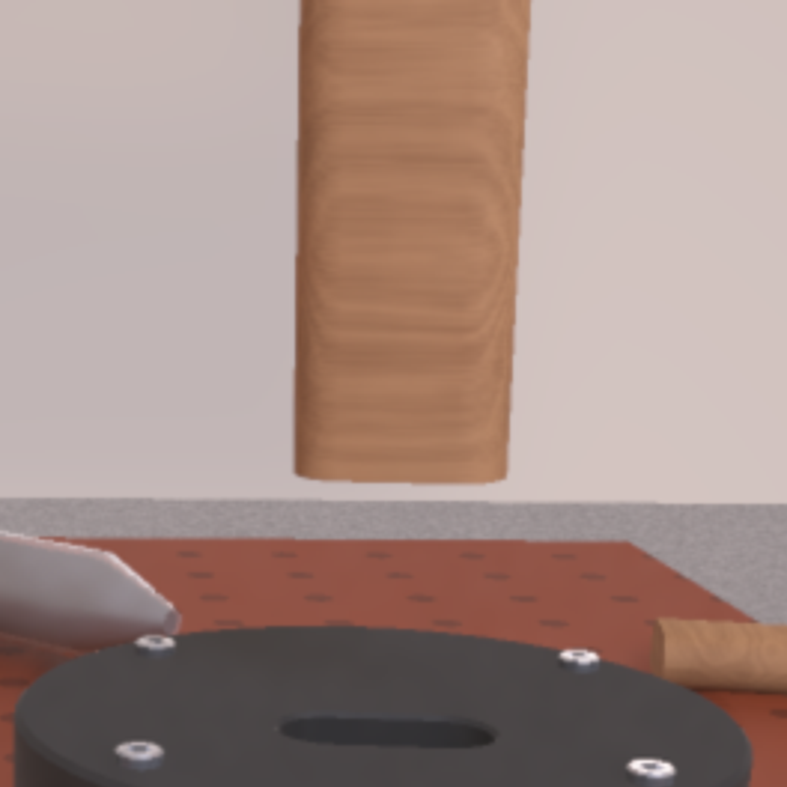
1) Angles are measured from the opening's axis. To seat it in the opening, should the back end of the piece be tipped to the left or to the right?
right
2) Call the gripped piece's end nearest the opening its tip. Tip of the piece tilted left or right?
Right
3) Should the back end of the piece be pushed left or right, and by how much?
Right, 2°
